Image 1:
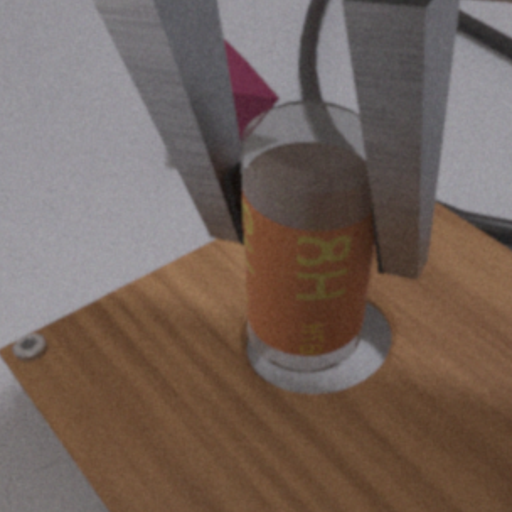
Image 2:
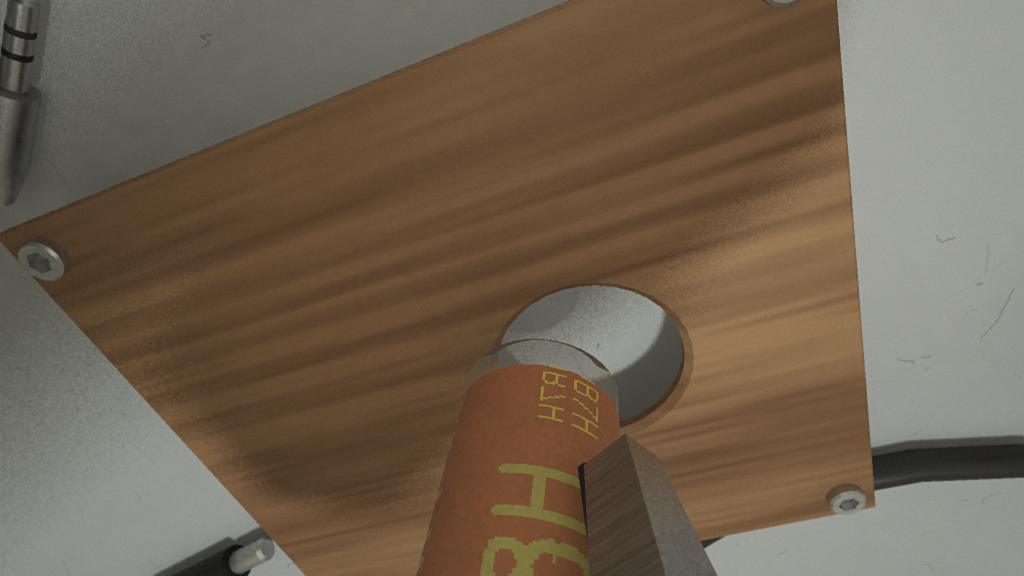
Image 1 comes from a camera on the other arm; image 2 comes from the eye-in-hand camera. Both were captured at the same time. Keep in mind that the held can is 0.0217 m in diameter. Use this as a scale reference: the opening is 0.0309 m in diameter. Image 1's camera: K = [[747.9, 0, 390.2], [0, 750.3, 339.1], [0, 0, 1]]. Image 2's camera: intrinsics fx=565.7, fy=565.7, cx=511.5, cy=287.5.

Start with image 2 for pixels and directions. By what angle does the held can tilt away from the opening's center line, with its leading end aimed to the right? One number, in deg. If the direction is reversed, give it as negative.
6
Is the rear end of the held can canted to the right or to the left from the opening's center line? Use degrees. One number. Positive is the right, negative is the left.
-6
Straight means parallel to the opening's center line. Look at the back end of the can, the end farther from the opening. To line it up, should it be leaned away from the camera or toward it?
Toward it
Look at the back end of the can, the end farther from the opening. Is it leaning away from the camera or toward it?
Away
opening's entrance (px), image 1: (318, 333)
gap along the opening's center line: 9.3 mm
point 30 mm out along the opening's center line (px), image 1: (304, 218)
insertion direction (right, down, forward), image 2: [0.03, -0.51, 0.86]
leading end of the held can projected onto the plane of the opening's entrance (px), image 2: (542, 346)
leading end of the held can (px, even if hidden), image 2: (543, 384)
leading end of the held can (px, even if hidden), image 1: (304, 334)
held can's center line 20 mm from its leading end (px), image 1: (308, 259)
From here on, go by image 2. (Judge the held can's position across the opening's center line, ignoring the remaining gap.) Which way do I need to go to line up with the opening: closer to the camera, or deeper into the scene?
Deeper into the scene.
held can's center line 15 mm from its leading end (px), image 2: (532, 472)
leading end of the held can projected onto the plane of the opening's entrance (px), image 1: (309, 366)
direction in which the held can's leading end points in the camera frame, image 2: [0.13, -0.60, 0.79]
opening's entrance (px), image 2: (590, 369)
